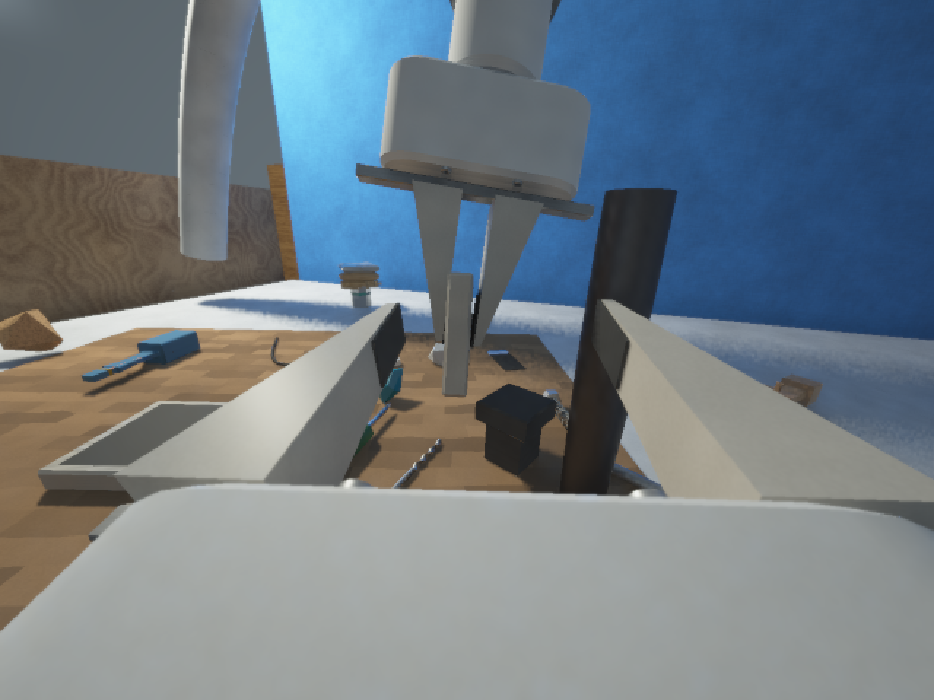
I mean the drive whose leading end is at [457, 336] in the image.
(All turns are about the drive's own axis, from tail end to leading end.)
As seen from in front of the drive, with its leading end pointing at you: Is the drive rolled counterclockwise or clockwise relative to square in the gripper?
counterclockwise

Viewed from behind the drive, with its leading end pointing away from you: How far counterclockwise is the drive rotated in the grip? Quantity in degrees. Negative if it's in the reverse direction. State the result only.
-5

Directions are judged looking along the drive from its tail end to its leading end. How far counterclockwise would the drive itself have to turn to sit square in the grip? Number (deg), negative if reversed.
5
